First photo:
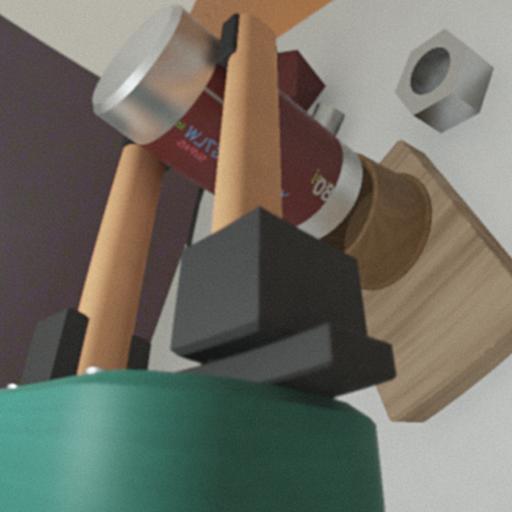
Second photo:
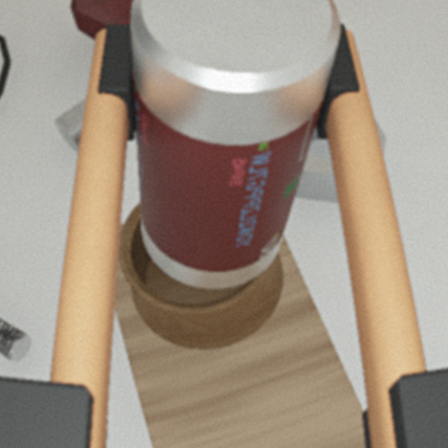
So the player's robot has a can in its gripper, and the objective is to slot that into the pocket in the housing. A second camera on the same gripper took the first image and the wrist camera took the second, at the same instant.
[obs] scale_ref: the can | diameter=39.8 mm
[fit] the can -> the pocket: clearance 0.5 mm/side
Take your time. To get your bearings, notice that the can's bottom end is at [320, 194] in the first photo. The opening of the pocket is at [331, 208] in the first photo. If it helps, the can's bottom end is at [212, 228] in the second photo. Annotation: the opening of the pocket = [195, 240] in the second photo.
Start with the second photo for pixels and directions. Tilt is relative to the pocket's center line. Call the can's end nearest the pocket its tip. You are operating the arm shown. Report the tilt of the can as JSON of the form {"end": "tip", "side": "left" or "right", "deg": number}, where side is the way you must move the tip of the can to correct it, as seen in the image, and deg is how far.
{"end": "tip", "side": "right", "deg": 10}

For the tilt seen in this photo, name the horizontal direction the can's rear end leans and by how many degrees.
Right, 10°

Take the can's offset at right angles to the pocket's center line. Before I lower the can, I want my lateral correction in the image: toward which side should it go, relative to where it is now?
The left.

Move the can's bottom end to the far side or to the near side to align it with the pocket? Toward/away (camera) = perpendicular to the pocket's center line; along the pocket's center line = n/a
far side

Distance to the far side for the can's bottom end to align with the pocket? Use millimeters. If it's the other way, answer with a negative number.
4
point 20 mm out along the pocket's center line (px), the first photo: [289, 189]
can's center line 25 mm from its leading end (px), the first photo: [272, 161]
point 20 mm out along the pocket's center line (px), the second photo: [185, 207]
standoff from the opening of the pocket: 11 mm
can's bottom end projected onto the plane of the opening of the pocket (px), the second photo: [216, 246]
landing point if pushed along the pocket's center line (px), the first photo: [342, 205]
